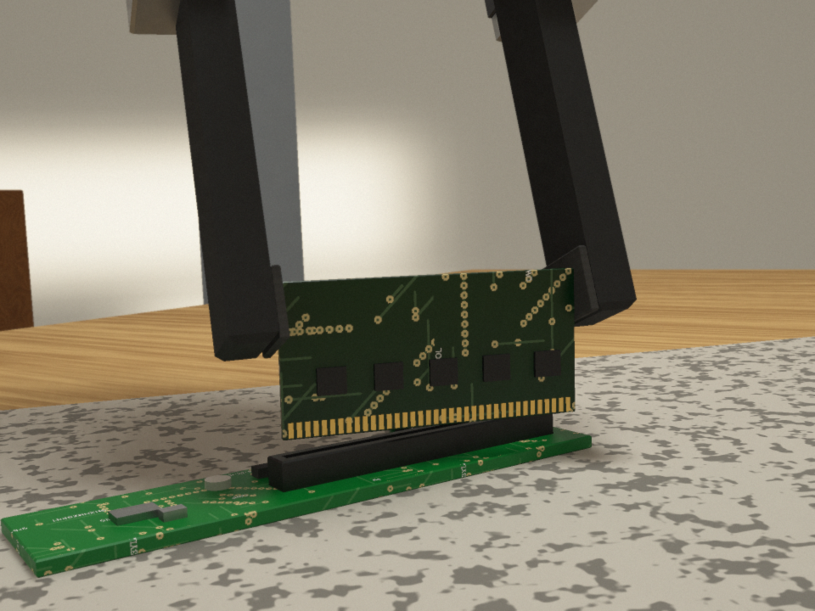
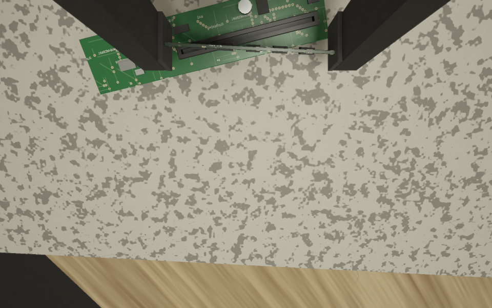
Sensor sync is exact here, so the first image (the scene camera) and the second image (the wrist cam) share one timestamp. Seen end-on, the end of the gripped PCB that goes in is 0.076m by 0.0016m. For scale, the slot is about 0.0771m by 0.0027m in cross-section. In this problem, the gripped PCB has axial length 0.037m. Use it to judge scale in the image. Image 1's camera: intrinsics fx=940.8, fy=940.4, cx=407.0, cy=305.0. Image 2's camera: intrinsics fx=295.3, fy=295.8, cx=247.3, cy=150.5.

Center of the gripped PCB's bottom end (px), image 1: (435, 424)
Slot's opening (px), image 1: (421, 430)
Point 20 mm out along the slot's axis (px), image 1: (418, 351)
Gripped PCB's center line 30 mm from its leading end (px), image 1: (432, 303)
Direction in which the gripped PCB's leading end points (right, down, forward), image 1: [0.03, 0.99, 0.10]
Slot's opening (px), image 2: (246, 35)
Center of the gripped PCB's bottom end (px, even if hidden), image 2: (248, 48)
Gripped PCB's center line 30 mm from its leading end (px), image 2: (250, 48)
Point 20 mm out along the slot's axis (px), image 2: (246, 33)
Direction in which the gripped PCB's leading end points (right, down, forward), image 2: [-0.02, -0.33, 0.94]
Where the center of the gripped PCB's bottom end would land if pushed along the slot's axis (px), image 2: (248, 48)
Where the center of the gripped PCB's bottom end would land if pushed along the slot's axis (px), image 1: (435, 435)

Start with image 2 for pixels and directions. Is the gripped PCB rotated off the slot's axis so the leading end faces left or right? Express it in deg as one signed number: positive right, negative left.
-1

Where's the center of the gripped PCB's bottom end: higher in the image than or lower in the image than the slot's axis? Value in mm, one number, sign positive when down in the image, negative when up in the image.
6.6

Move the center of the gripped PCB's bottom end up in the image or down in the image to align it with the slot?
Up

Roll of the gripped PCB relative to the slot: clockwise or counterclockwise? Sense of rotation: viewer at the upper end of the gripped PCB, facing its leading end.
Clockwise

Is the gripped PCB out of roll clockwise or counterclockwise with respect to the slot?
Clockwise

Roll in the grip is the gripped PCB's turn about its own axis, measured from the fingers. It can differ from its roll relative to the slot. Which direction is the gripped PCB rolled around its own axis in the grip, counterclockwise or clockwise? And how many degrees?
Clockwise, 3°

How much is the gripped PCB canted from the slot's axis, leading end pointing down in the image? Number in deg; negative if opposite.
0

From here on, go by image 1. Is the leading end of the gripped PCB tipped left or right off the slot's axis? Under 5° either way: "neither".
neither
